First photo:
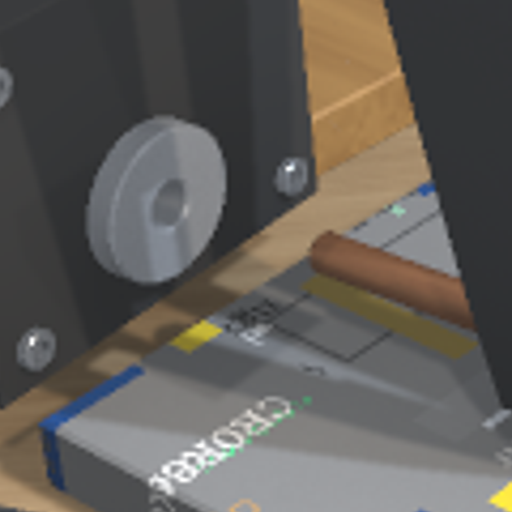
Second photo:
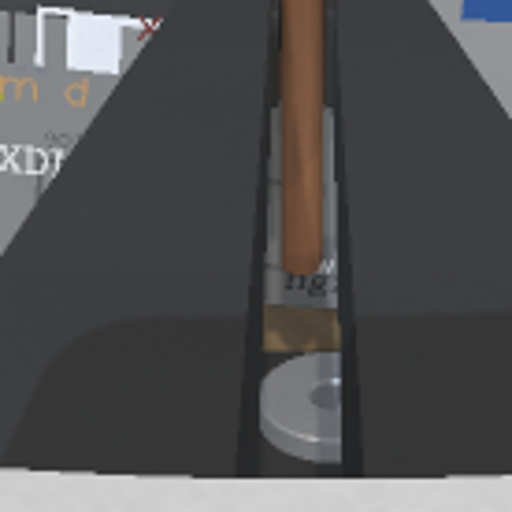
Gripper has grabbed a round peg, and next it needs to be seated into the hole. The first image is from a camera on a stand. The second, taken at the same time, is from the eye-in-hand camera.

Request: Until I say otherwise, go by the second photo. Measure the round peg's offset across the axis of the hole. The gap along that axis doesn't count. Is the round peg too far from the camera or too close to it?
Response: Too far from the camera, by 2.2 mm.

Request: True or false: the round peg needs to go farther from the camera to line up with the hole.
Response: False

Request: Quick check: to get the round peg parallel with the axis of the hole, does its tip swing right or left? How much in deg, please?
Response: 0°

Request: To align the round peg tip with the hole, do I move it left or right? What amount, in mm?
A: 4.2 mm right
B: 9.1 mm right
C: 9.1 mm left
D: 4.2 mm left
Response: A
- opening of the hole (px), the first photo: (171, 205)
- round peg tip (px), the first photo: (319, 250)
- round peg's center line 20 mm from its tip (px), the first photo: (457, 301)
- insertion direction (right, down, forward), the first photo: [-0.85, -0.27, 0.45]
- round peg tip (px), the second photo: (301, 268)
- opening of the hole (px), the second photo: (333, 393)
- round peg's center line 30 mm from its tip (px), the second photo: (302, 54)
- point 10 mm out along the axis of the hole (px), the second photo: (334, 332)
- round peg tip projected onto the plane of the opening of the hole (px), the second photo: (300, 383)
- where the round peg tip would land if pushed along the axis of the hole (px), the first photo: (198, 205)

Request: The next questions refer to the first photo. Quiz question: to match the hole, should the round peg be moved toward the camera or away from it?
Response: Toward it
